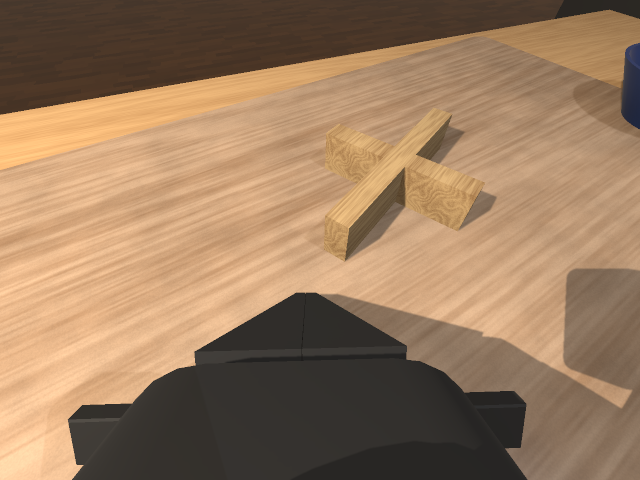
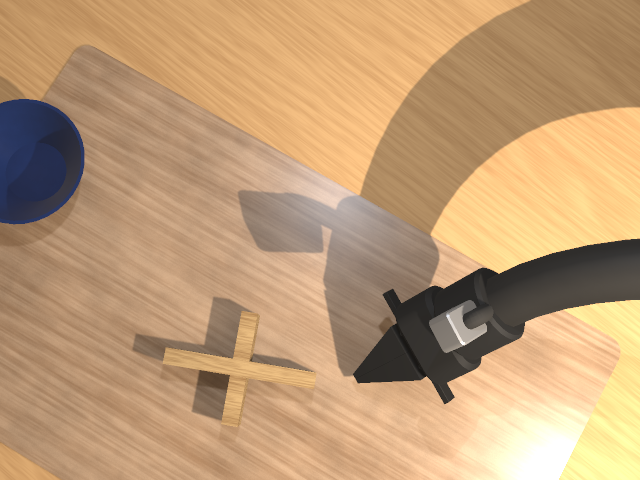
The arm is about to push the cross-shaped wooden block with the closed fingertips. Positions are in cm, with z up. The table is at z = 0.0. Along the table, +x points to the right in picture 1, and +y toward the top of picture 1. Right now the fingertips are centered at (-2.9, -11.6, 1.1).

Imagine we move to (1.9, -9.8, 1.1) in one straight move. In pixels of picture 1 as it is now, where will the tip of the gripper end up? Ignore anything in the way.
(393, 277)

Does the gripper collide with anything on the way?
No.
